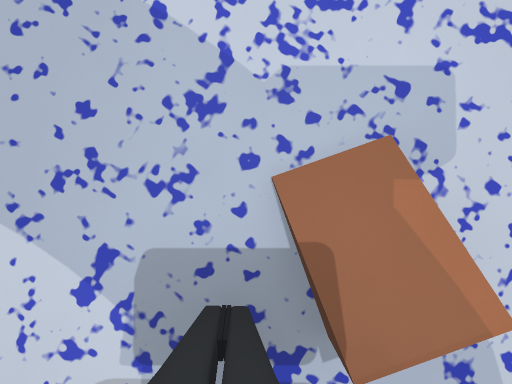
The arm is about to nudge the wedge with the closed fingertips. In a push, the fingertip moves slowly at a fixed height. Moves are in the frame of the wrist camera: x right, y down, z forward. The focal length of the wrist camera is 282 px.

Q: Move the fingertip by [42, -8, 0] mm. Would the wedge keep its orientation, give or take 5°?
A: No

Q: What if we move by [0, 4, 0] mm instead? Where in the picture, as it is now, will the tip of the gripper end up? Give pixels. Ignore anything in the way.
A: [227, 327]
